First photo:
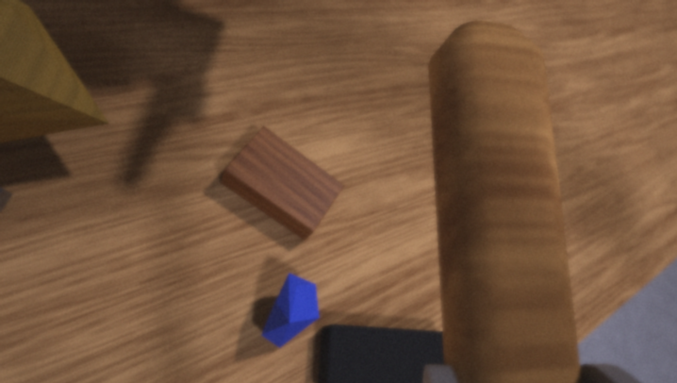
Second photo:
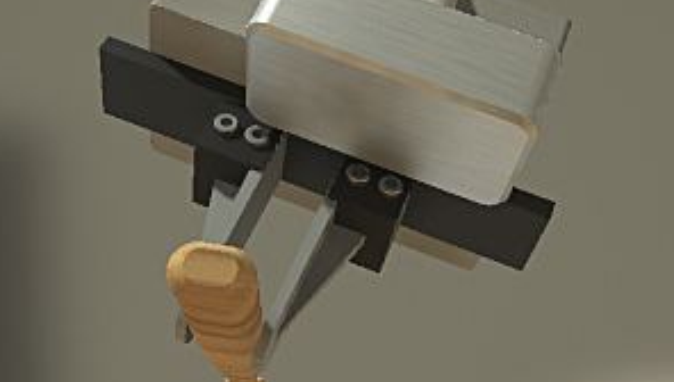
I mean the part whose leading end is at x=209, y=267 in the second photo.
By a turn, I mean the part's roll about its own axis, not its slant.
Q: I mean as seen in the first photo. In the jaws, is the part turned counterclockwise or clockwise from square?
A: Clockwise

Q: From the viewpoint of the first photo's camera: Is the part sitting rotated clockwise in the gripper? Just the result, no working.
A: Yes

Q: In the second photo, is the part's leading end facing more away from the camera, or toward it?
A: Toward
